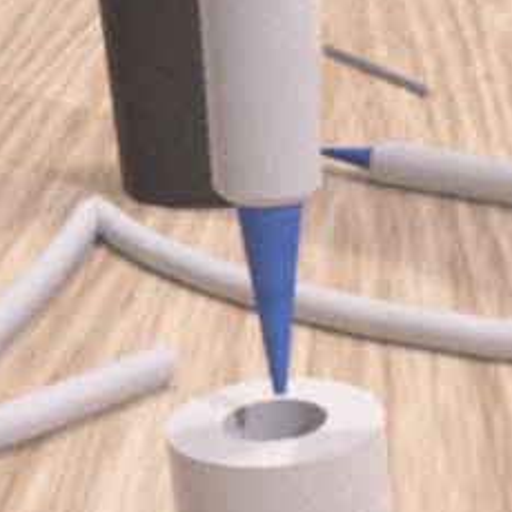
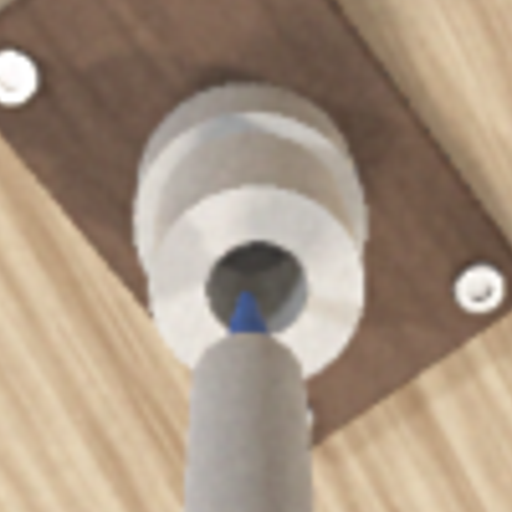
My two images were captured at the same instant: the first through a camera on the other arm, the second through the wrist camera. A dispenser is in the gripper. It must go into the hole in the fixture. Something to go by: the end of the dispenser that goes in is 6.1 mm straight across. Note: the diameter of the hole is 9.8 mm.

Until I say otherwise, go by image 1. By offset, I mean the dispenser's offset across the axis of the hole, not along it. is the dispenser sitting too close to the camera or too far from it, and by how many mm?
too close to the camera, 0.8 mm

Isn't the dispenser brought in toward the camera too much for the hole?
Yes

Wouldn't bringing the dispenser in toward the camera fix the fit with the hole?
No

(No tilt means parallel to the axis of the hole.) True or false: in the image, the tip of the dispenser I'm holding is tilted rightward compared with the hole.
False

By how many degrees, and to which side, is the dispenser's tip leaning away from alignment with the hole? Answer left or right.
2 degrees, left

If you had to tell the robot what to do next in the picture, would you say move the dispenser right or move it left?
I'd say move it left.

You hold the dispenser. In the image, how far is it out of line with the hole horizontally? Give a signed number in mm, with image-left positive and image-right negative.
-0.7 mm
